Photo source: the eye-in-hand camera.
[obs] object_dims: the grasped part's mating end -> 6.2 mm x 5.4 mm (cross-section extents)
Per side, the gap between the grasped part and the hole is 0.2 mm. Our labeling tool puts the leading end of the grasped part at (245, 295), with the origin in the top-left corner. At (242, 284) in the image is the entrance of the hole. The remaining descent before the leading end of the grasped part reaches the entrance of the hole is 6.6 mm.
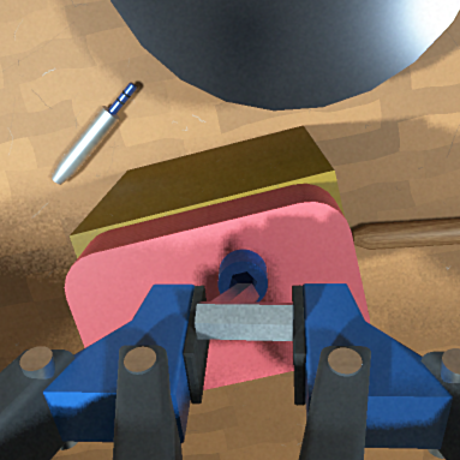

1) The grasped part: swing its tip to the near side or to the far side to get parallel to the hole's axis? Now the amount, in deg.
Near side, 19°
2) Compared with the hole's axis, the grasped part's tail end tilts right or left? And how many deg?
Left, 7°
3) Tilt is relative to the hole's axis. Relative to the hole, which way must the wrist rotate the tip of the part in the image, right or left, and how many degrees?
Left, 7 degrees
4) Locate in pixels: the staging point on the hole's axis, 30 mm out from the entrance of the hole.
(242, 355)
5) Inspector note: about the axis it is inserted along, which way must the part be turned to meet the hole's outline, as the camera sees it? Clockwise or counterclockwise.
counterclockwise
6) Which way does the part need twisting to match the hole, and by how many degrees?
Counterclockwise, 13°
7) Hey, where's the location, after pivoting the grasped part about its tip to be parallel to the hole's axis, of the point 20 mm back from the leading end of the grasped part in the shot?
(245, 344)
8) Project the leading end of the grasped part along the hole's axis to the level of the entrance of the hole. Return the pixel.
(245, 283)
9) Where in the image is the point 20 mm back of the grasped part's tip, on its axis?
(231, 308)
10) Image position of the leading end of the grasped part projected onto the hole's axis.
(242, 297)
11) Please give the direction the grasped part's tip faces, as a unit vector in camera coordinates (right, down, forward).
[0.15, 0.03, 0.99]
